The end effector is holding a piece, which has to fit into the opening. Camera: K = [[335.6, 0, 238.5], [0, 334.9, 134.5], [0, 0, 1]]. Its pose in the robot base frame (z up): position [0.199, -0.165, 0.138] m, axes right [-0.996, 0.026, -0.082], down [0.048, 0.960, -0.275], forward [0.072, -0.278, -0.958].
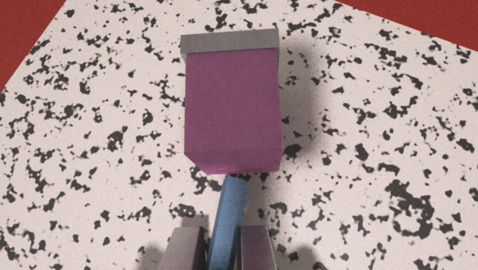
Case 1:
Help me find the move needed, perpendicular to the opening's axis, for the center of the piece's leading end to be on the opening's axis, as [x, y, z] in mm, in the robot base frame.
[1.3, 0.0, 3.5]
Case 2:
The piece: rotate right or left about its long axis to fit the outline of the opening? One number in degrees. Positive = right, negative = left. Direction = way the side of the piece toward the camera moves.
-4
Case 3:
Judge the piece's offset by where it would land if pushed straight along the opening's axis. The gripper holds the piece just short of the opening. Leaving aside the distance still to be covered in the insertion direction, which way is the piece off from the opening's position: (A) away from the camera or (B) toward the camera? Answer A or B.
A
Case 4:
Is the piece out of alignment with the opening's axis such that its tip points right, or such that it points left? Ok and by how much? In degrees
Right, 12°
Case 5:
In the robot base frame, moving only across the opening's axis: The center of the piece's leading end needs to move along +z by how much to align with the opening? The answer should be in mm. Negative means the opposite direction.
3.5
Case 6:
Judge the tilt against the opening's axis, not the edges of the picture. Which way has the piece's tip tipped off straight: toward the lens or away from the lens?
Away from the lens, by 7°.
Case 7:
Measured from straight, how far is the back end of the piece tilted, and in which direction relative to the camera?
7°, toward the camera
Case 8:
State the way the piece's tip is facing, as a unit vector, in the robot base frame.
[-0.20, -0.97, -0.14]
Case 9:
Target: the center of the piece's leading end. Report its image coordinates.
(236, 180)
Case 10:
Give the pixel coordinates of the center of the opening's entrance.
(231, 168)
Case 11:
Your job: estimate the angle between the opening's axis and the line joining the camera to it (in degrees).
79°
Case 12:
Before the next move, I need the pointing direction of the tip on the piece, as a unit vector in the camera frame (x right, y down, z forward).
[0.18, -0.90, 0.39]
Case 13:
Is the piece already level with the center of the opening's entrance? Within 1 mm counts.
No
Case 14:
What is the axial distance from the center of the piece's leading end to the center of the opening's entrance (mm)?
4.4 mm
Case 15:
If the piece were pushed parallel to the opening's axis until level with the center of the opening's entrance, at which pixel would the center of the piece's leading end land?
(235, 169)
